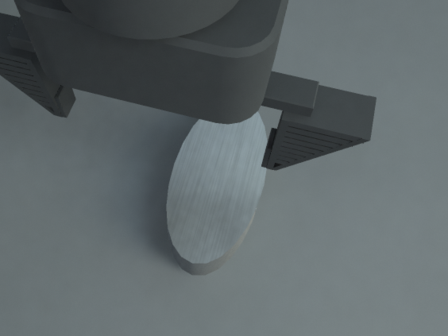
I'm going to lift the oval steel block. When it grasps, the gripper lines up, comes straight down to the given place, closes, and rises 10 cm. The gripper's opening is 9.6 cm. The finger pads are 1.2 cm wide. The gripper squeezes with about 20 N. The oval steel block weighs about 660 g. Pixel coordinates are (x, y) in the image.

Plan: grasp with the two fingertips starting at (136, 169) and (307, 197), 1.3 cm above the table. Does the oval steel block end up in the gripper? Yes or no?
Yes
